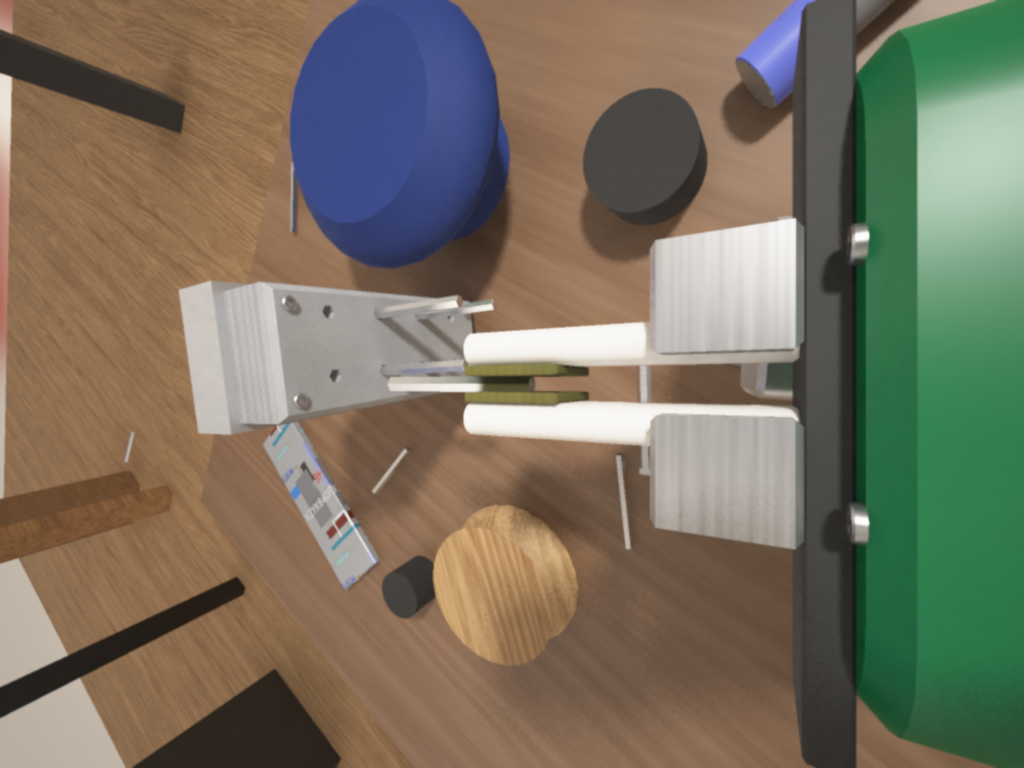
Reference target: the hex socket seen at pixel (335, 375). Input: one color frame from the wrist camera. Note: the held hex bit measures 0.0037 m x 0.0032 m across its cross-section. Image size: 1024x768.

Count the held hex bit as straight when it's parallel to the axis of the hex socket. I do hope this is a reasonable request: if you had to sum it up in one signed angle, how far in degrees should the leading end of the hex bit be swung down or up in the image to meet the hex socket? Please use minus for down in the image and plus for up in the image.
-2°

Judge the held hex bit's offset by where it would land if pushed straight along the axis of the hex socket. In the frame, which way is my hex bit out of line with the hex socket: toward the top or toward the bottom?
bottom

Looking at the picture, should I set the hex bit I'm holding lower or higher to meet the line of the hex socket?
higher

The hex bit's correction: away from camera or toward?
Away from the camera.

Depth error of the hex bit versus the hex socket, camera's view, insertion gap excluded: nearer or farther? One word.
nearer

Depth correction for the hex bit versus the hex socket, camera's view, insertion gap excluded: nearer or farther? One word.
farther
